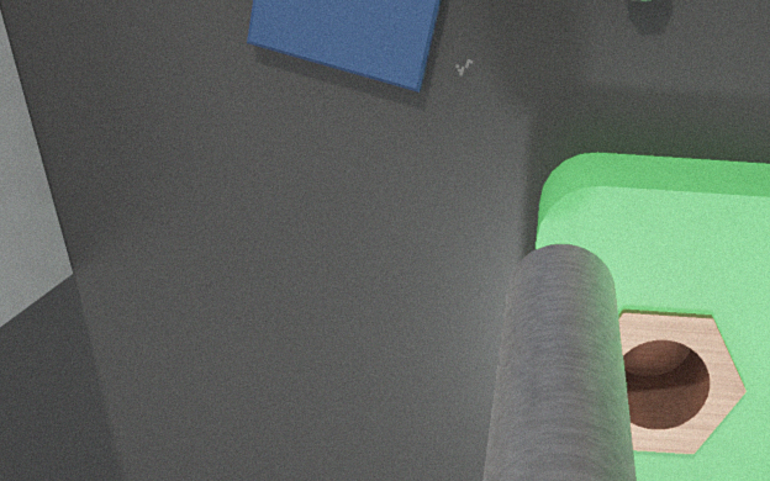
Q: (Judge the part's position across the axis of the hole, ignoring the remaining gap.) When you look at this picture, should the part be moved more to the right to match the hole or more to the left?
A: right

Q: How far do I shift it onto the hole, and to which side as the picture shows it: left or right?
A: 13.5 mm to the right

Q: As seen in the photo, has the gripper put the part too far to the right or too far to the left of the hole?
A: It has put it too far to the left.

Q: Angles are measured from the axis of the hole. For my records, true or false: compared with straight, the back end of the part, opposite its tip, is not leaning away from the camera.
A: False

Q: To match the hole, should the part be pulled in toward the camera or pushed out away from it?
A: Pushed out

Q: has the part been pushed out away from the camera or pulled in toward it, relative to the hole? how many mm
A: pulled in toward the camera, 27.4 mm
